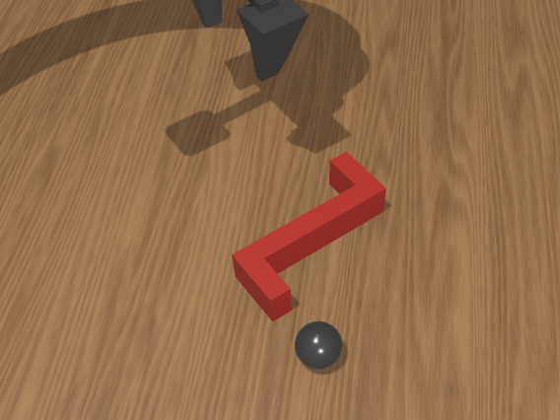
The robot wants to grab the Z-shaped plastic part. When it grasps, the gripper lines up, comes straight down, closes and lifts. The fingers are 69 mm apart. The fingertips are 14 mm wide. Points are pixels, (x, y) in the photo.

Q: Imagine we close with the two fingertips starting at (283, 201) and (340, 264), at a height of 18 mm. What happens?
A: It's held firmly, and lifts cleanly.
